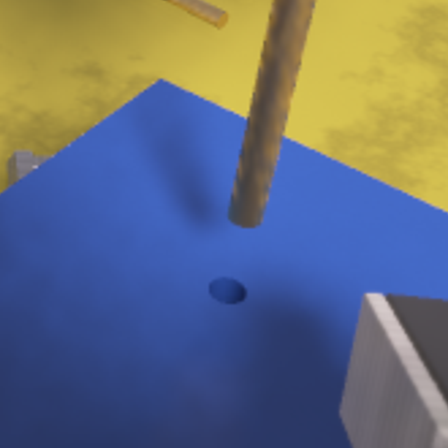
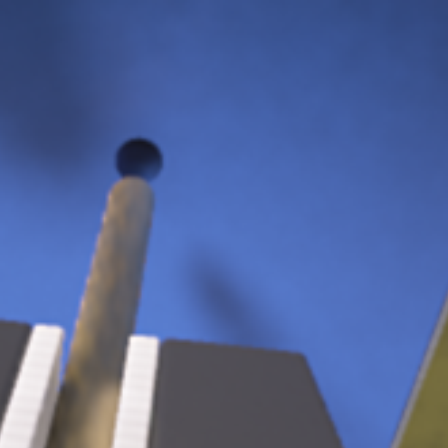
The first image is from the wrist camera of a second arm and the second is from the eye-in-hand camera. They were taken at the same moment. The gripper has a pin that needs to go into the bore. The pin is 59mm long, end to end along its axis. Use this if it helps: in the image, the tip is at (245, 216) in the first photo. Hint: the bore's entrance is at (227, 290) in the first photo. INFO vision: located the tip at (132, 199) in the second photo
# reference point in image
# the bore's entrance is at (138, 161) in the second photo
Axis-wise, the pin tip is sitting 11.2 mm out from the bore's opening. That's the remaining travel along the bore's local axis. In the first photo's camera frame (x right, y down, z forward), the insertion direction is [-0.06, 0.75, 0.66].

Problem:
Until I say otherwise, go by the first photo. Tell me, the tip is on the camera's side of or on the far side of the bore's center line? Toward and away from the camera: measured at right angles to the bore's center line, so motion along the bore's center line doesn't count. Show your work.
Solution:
The first photo: tip at (245, 216), bore at (227, 290)
The second photo: tip at (132, 199), bore at (138, 161)
Let g be the gap along the axis, d the offset away from the first photo's camera, and s the offset to the right in the first photo
s ≈ 0.1 mm
In the first photo it looks 8.7 mm out along the axis: 0.74 g + 0.68 d = 8.7
In the second photo it looks 3.4 mm out along the axis: 0.25 g + 0.92 d + 0.31 s = 3.4
Solving: g = 11.2 mm, d = 0.6 mm
=> far side

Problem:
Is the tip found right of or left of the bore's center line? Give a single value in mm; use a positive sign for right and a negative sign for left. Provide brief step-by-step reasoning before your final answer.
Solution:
Tip at (245, 216), bore at (227, 290)
Gap along the axis ≈ 11.2 mm
Pushed straight in, it lands at (229, 287)
Its miss has a component of 0.7 px right
Scale that way ≈ 8.41 px/mm
Offset = 0.7 / 8.41 = 0.1 mm
=> 0.1
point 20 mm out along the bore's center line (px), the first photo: (257, 158)
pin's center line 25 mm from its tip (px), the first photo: (288, 25)
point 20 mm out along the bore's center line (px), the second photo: (126, 220)
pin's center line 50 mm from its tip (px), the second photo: (85, 424)
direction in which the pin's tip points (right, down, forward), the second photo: [0.05, -0.33, 0.94]
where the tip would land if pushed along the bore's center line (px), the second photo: (138, 168)
